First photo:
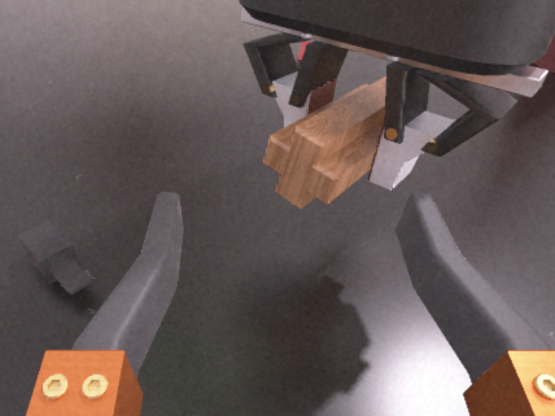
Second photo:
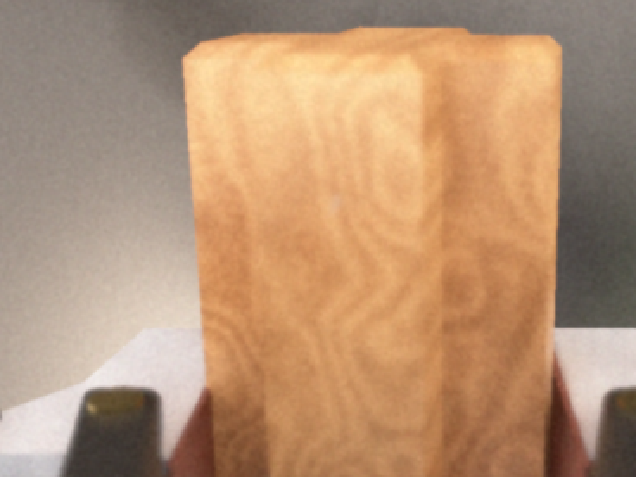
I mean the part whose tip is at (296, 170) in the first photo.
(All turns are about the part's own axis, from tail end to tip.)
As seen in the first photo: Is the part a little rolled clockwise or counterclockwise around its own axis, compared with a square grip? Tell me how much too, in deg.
10° clockwise

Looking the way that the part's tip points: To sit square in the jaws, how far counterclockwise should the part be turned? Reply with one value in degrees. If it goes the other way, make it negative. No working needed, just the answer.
-10

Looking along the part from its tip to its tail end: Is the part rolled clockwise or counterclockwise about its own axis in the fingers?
Clockwise

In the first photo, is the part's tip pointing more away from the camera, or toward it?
Toward

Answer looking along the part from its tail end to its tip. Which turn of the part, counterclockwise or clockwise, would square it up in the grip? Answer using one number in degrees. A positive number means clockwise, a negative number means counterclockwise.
10
